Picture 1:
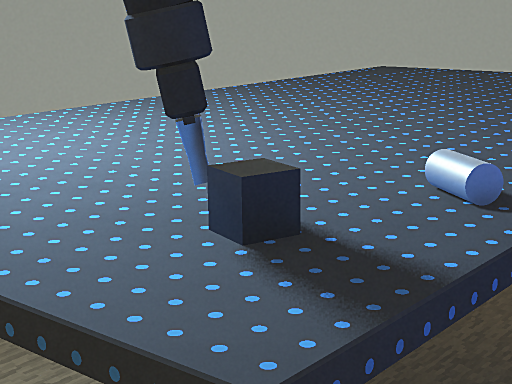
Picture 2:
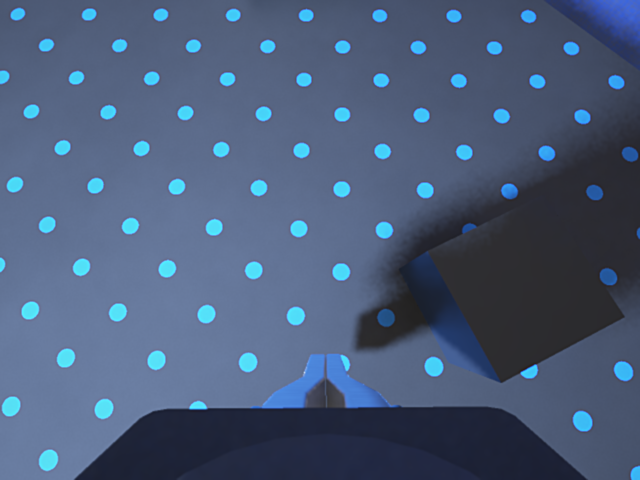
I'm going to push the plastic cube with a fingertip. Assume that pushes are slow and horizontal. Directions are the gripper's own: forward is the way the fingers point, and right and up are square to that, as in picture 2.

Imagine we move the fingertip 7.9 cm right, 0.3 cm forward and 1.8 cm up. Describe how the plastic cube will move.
It slides, and turns counterclockwise by about 40° (seen from above).

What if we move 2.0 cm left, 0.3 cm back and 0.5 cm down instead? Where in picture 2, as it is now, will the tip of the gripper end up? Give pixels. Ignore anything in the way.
[277, 388]

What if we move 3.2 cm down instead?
[326, 448]

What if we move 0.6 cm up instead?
[325, 359]

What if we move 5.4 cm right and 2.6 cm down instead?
[453, 433]
